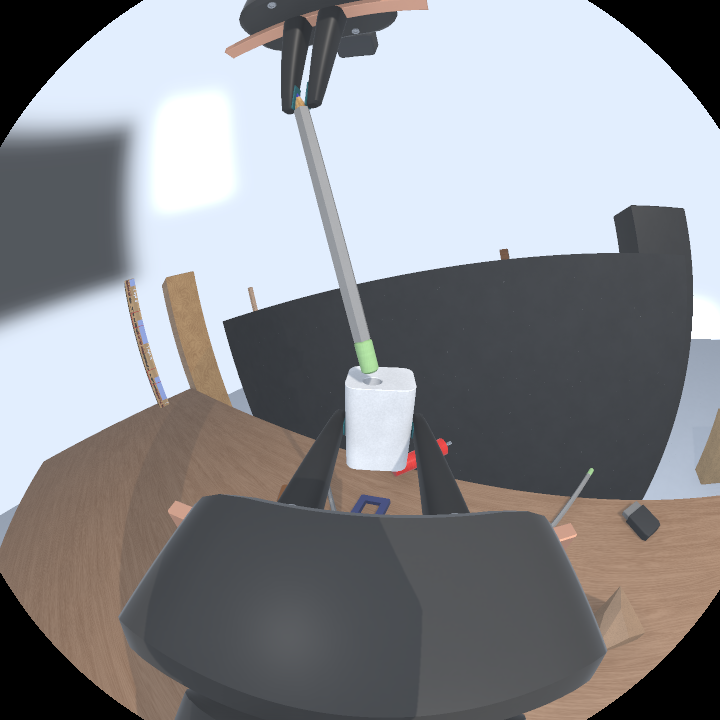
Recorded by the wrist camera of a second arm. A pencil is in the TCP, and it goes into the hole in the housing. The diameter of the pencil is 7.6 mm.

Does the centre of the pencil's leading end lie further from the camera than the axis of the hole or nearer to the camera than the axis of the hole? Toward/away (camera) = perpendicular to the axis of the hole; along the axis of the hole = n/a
nearer

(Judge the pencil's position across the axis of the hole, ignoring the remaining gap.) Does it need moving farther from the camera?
Yes.

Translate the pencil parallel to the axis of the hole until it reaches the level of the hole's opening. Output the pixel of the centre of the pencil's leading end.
(370, 384)

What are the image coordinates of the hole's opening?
(372, 381)

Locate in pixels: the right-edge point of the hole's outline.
(382, 381)

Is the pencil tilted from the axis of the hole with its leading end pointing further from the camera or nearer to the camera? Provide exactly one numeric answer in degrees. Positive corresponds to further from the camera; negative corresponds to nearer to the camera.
-4

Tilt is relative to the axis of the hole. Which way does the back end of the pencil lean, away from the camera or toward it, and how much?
Away from the camera, 4 degrees.

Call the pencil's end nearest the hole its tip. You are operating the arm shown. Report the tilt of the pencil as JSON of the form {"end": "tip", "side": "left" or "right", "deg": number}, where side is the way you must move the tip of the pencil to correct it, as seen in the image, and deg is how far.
{"end": "tip", "side": "left", "deg": 16}

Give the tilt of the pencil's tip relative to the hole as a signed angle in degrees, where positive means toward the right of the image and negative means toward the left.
+16°

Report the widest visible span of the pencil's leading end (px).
13 px

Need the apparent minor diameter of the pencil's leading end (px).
4 px

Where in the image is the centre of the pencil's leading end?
(370, 371)

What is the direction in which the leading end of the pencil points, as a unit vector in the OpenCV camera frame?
[0.25, 0.94, 0.25]

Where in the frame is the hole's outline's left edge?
(362, 380)
